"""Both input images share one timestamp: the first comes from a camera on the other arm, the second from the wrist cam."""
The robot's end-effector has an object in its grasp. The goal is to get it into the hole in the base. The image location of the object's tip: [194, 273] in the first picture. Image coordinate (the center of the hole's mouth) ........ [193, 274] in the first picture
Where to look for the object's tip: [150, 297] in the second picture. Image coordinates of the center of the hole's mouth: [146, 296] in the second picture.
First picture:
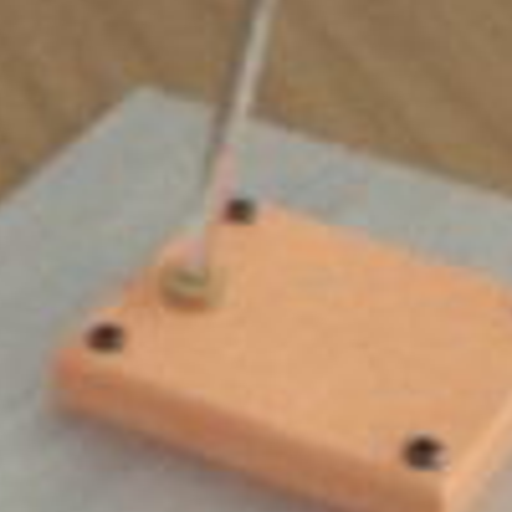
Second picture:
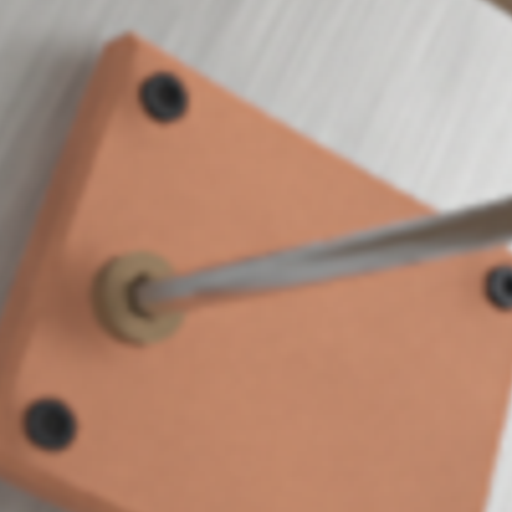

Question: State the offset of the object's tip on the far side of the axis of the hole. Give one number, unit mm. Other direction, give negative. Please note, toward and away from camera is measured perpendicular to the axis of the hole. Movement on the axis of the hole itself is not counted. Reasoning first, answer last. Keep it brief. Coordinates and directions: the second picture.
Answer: The second picture: tip at [150, 297], hole at [146, 296]
The first picture: tip at [194, 273], hole at [193, 274]
Let g be the gap along the axis, d the offset away from the second picture's camera, and s the offset downward in the second picture
s ≈ 0.2 mm
In the second picture it looks 0.3 mm out along the axis: 0.46 g + 0.89 d = 0.3
In the first picture it looks 0.2 mm out along the axis: 0.83 g + 0.13 d - 0.55 s = 0.2
Solving: g = 0.3 mm, d = 0.2 mm
So: 0.2

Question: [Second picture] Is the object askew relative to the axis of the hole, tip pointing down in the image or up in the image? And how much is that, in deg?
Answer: 2° up

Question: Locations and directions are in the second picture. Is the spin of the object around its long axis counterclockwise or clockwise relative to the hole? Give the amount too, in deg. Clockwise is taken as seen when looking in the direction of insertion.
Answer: Hard to tell from this view: probably between 33° clockwise and 1° counterclockwise. I'd look again from closer, or from another side.

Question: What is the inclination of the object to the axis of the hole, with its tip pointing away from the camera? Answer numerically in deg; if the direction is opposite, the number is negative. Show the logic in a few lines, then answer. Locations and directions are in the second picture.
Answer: If it were straight, the object would be seen about 27° from end-on
It's seen about 35° from end-on
Its rear end leans 35 - 27 = 8° farther from the camera, so its tip points closer to the camera
So: -8
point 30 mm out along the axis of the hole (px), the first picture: [203, 81]
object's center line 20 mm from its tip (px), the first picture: [222, 149]
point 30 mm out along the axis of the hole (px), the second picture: [297, 253]
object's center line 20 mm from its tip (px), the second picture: [271, 272]
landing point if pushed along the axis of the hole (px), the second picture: [148, 298]
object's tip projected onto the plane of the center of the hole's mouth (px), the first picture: [194, 275]
